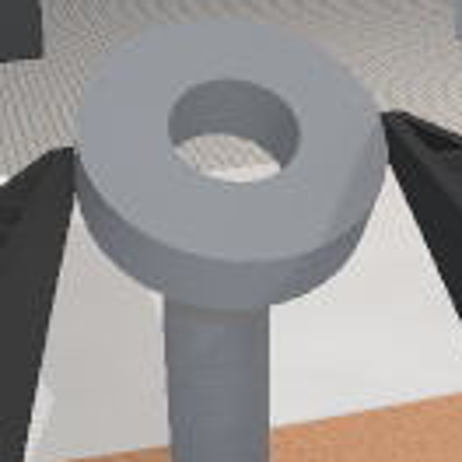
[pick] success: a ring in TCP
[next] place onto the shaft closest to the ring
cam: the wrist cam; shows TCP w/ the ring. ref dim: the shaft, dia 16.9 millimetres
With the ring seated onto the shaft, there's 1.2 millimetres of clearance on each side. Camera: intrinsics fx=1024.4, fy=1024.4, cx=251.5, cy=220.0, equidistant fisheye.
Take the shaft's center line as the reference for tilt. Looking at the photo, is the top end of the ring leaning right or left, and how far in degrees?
Right, 7°
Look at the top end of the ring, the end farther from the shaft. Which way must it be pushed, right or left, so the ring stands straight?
Left
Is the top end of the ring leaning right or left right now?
Right
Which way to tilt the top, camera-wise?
Away from the camera.
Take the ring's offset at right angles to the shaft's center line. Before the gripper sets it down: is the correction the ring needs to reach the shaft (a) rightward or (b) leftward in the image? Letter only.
b
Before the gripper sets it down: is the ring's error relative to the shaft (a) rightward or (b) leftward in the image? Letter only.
a
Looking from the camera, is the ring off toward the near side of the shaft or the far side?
Far side
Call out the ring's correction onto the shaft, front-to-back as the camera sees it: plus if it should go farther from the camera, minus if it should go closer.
-6.7 mm
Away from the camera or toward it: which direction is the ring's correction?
Toward the camera.
